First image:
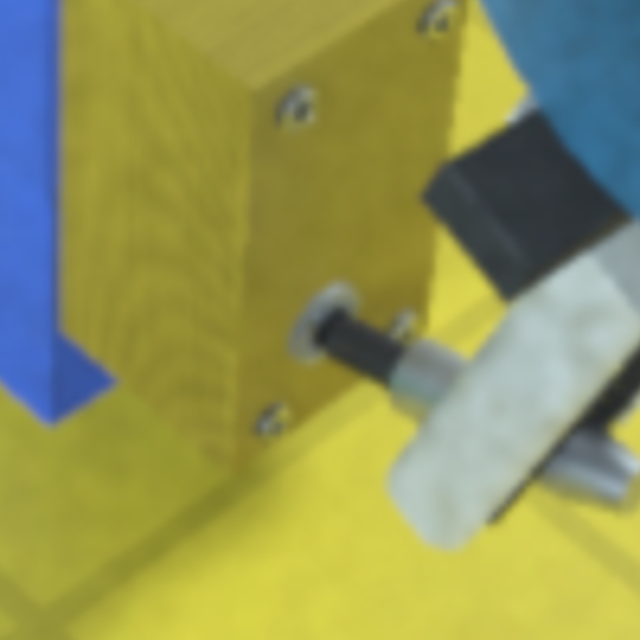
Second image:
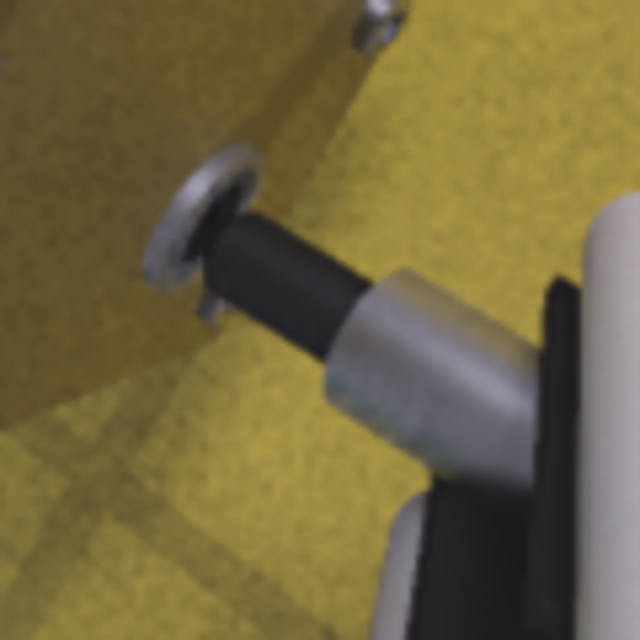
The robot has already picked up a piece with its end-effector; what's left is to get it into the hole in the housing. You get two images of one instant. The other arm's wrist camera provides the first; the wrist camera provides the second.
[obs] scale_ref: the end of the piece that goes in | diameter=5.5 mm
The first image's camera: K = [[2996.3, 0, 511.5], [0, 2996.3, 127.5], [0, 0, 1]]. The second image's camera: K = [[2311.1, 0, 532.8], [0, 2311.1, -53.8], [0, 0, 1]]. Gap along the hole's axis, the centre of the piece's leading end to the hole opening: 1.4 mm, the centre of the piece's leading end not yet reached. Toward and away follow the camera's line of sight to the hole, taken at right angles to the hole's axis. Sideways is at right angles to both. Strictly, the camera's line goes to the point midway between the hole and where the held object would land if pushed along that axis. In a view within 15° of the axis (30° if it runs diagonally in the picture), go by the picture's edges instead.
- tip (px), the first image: [334, 334]
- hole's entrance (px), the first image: [329, 327]
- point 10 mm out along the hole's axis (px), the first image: [393, 378]
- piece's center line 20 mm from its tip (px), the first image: [480, 409]
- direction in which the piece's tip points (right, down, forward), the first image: [-0.81, -0.37, 0.46]
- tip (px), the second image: [224, 245]
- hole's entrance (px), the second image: [212, 224]
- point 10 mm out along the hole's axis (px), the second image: [347, 320]
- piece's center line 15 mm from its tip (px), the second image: [427, 372]
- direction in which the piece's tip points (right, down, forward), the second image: [-0.81, -0.42, 0.40]
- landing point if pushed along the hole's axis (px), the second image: [205, 232]
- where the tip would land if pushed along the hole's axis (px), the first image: [325, 327]

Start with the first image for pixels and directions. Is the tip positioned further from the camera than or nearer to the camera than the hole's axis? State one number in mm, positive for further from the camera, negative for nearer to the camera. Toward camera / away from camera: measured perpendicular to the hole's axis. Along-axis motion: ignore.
-0.6

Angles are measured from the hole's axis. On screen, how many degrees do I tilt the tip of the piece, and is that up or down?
10°, up

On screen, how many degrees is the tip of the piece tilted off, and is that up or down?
10°, down
